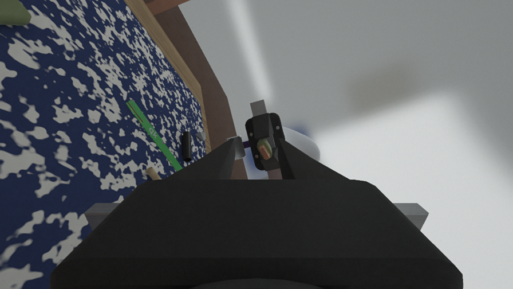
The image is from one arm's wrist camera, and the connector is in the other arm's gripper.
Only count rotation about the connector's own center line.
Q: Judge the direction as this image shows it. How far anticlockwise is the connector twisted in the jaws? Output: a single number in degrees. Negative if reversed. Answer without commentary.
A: 16.0

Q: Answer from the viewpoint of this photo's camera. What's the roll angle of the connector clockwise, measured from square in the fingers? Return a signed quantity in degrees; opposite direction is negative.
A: -16.0

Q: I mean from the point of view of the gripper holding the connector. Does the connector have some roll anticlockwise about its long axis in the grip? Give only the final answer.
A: No

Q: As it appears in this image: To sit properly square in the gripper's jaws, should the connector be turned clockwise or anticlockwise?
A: Clockwise
